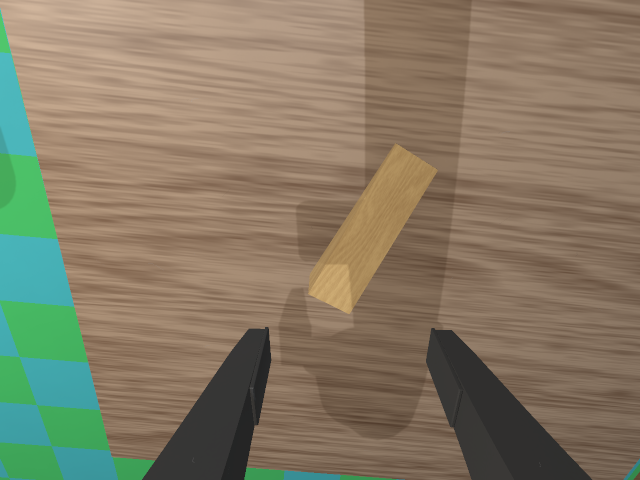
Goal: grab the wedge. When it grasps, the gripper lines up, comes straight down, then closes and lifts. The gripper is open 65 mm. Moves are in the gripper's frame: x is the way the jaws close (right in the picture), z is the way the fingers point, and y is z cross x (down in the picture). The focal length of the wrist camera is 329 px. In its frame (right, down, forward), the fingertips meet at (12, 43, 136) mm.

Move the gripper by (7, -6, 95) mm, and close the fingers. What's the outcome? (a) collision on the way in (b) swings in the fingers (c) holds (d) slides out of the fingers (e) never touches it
c
